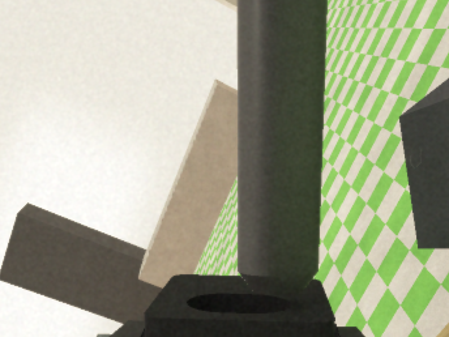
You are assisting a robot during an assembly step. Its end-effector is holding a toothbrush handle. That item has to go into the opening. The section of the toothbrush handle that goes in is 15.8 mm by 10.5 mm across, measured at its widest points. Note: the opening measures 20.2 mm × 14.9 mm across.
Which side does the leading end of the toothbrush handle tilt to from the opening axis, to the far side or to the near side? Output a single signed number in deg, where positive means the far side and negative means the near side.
-2

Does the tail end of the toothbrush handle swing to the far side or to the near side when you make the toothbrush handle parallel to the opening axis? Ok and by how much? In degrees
near side, 2 deg

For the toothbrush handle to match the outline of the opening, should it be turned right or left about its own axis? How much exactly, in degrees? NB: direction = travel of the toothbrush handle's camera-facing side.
left, 24 deg

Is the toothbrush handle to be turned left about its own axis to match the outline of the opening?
yes

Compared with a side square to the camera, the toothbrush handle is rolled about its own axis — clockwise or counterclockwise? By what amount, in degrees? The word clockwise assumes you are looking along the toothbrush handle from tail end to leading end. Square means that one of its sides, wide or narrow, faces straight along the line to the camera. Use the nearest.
counterclockwise, 25 deg

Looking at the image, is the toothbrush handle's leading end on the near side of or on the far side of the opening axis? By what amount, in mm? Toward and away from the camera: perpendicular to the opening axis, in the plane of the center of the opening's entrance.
near side, 1.0 mm

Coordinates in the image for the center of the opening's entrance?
(239, 302)

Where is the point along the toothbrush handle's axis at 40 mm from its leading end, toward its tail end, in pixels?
(281, 65)

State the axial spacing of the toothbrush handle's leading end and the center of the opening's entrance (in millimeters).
2.8 mm

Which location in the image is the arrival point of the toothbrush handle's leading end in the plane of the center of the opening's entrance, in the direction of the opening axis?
(277, 305)

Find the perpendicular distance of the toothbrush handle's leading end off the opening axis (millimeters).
7.5 mm
